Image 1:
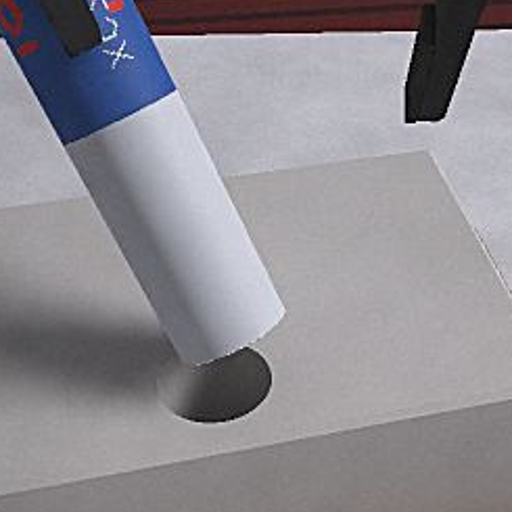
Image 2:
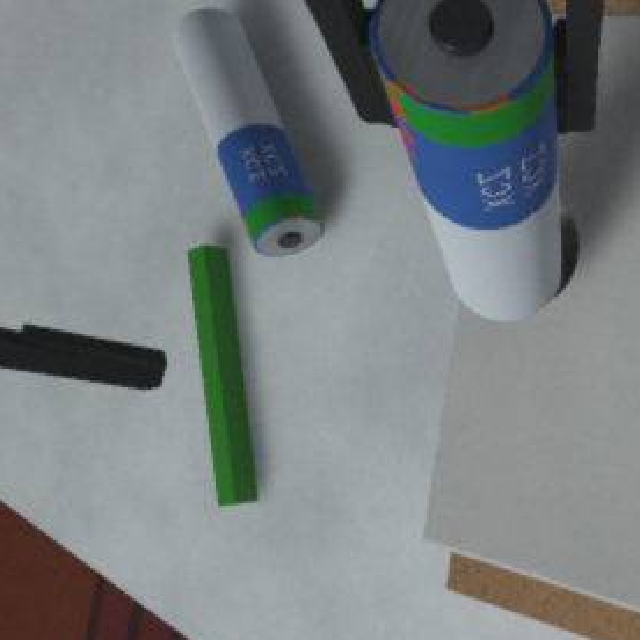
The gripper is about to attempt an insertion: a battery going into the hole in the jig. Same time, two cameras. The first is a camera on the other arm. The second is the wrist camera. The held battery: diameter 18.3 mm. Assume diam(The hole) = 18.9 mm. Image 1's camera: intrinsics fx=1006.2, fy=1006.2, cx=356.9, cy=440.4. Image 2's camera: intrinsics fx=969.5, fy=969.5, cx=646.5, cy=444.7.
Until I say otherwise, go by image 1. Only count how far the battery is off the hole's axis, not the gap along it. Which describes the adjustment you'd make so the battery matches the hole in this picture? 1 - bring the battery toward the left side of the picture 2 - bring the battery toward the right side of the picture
1

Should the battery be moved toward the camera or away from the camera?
toward the camera

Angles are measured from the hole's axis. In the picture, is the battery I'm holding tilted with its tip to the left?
No

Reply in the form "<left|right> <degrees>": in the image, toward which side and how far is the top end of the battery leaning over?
left 21

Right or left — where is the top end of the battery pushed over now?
It is pushed over to the left.

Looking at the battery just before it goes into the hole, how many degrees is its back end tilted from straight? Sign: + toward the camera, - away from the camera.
-27°
